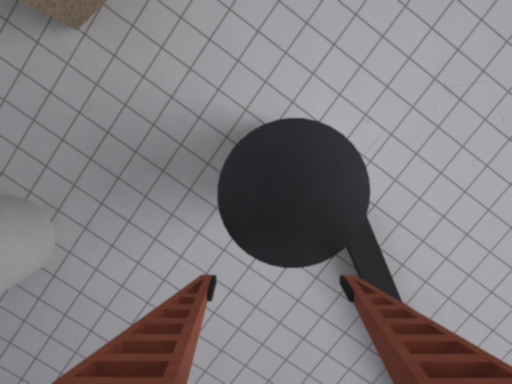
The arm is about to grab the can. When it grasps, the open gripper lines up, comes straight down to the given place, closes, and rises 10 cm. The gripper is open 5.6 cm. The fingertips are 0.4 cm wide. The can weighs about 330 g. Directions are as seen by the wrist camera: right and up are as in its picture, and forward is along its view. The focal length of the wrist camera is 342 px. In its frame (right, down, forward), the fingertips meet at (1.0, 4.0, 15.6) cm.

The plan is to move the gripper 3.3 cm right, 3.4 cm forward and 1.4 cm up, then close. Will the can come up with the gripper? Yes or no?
No

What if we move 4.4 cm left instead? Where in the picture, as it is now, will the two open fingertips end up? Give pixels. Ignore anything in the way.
(120, 279) and (242, 280)

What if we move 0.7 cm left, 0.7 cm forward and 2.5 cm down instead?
(202, 327) and (320, 327)

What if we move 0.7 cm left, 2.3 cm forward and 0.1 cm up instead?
(208, 265) and (315, 265)

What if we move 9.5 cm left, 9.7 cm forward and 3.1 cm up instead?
(103, 203) and (179, 203)
